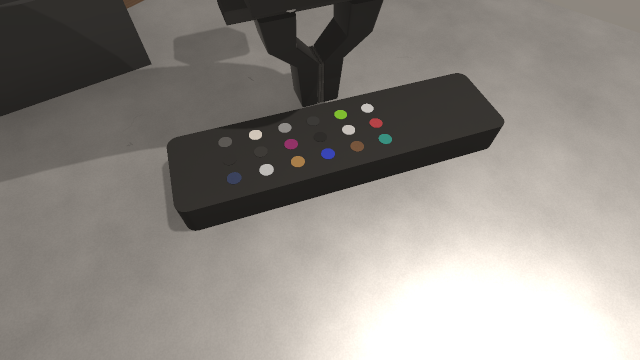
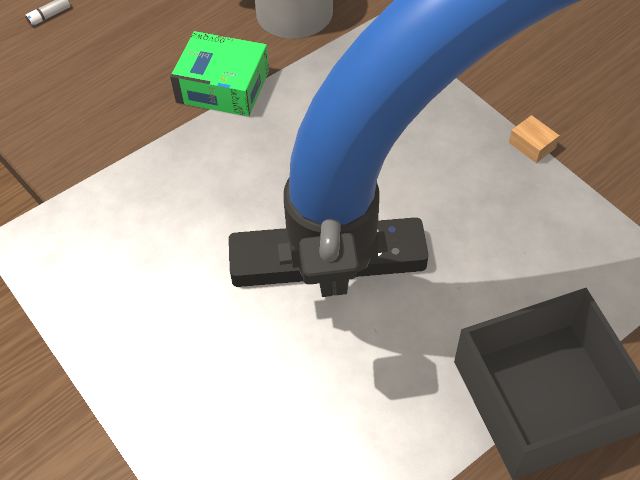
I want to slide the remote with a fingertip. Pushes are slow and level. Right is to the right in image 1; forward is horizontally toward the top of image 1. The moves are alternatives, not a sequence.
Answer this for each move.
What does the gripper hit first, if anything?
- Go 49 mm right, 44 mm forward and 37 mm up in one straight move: Nothing
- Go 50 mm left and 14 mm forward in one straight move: Nothing
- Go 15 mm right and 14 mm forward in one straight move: Nothing
